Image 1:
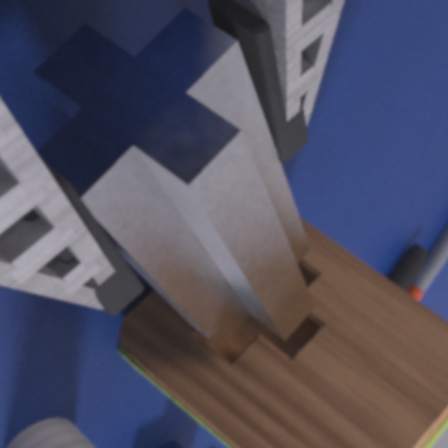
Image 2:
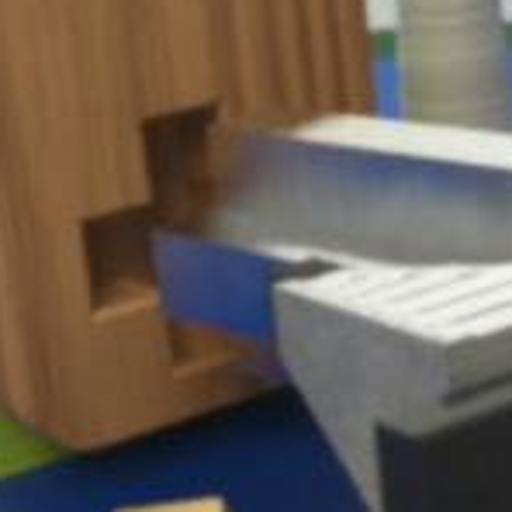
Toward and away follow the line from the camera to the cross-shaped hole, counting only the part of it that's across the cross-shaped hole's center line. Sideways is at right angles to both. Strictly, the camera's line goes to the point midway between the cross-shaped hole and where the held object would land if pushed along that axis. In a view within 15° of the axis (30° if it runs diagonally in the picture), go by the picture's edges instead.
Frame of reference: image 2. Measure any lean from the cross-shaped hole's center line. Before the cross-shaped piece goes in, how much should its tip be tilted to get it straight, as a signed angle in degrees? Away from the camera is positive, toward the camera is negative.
+6°
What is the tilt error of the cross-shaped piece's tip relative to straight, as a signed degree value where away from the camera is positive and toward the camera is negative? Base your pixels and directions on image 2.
-6°
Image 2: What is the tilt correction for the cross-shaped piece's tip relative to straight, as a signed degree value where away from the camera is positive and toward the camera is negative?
+6°
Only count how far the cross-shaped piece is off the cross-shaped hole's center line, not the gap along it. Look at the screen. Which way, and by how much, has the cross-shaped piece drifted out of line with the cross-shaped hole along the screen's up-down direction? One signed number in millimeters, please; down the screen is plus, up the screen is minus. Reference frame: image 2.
-1.8 mm
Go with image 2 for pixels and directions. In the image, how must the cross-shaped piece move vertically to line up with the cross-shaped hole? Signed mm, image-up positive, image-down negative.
-1.8 mm
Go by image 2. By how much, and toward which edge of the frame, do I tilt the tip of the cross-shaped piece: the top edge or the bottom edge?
3° toward the top edge
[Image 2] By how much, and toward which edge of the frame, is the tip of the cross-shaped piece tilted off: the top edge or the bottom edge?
3° toward the bottom edge
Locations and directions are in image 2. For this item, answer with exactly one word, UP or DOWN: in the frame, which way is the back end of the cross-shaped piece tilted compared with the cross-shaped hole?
UP
